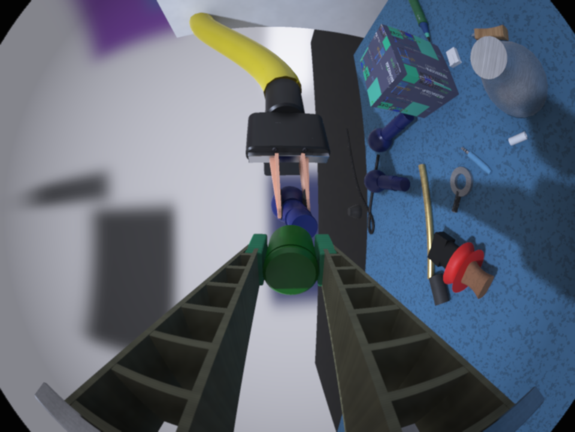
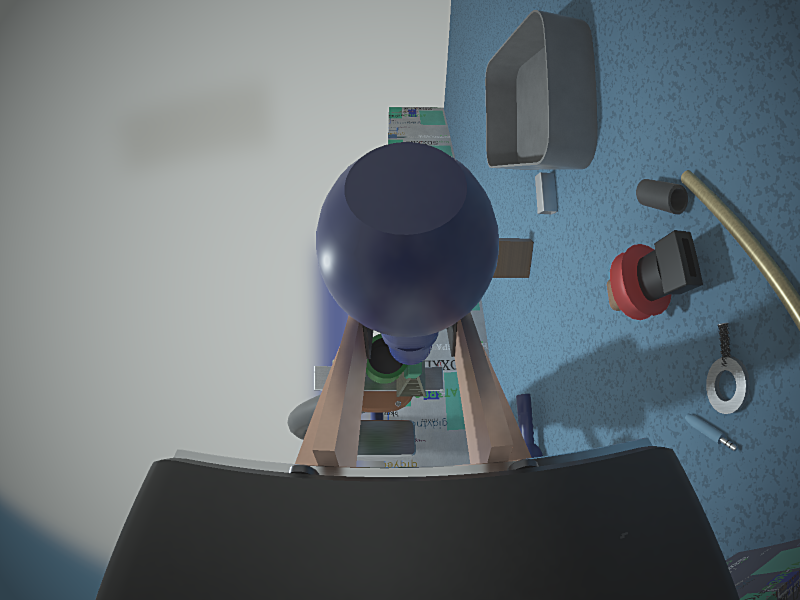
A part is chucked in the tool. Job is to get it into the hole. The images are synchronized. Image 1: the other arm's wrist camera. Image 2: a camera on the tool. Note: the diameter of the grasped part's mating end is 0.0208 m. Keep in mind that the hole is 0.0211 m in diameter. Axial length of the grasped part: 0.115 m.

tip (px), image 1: [304, 227]
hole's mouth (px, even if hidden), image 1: [290, 245]
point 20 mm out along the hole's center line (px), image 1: [291, 233]
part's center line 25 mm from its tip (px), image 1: [298, 219]
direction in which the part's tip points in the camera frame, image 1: [0.12, 0.24, -0.96]
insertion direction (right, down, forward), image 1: [0.00, 0.29, -0.96]
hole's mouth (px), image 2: [386, 355]
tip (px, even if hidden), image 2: [410, 344]
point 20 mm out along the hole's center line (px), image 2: [388, 348]
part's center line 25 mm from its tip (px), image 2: [410, 329]
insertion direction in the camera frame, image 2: [-0.09, 0.32, 0.94]
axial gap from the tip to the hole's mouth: 31.3 mm
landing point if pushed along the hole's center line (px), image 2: [403, 355]
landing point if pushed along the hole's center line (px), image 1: [307, 245]
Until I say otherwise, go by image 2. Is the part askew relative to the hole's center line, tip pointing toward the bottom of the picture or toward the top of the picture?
down
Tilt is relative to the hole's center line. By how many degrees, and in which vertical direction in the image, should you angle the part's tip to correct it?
3° up
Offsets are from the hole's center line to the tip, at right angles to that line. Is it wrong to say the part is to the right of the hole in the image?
No
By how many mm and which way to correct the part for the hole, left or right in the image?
9.7 mm left
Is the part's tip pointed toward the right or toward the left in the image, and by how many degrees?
Toward the right, 7°
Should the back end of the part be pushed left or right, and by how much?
Right, 7°
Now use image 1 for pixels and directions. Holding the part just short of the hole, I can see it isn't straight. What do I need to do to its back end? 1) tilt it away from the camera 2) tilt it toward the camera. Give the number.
2
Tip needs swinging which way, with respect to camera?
Away from the camera.
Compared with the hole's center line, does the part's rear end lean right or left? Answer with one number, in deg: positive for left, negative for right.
8
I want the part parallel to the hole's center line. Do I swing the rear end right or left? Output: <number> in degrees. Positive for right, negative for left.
8
